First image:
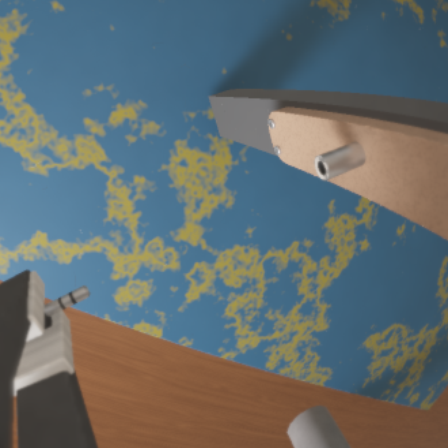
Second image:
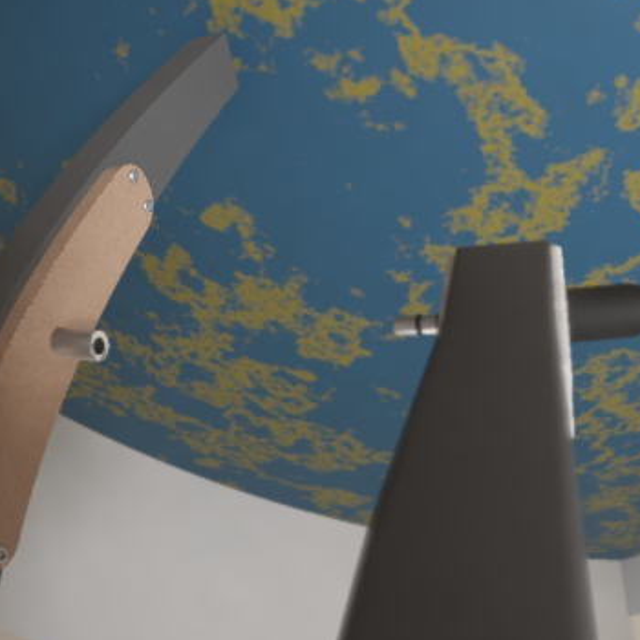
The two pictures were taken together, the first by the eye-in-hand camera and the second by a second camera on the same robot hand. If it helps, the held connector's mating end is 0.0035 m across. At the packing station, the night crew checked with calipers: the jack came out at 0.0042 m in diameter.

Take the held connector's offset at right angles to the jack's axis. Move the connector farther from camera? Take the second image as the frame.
Yes
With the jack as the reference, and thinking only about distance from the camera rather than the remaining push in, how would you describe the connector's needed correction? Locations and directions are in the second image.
Further from the camera
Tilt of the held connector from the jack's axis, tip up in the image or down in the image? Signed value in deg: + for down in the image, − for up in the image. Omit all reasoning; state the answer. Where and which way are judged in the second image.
2
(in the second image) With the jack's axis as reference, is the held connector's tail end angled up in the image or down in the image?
Up
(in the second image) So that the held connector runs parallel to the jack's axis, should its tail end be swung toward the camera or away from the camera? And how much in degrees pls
9 deg away
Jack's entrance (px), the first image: (321, 168)
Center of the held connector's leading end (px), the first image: (88, 290)
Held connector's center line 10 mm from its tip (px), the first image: (56, 306)
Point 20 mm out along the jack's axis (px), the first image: (265, 190)
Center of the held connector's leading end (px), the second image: (394, 326)
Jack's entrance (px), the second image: (99, 345)
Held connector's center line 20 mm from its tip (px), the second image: (510, 319)
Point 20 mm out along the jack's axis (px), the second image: (161, 351)
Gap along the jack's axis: 75 mm
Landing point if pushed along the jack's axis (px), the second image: (75, 317)
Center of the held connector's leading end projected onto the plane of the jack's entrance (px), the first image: (325, 202)
